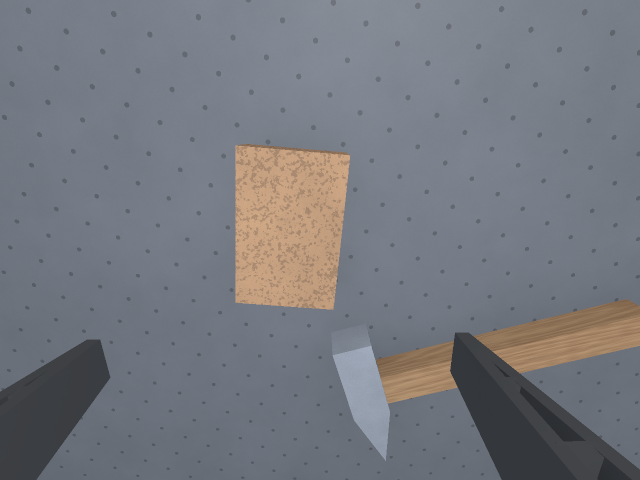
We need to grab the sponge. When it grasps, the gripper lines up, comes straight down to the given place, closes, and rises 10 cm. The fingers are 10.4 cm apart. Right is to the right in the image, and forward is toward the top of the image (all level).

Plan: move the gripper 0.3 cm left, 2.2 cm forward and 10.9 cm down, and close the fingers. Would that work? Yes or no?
Yes

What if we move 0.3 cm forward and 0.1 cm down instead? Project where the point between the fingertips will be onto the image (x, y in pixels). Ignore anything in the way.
[279, 345]

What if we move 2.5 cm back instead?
[281, 419]

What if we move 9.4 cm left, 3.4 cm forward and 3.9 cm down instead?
[38, 213]

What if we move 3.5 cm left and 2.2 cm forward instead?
[150, 290]

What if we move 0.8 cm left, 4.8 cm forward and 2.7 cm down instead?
[256, 181]

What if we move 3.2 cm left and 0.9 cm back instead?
[176, 381]

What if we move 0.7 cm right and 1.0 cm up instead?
[300, 378]

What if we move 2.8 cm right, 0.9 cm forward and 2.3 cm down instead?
[364, 292]
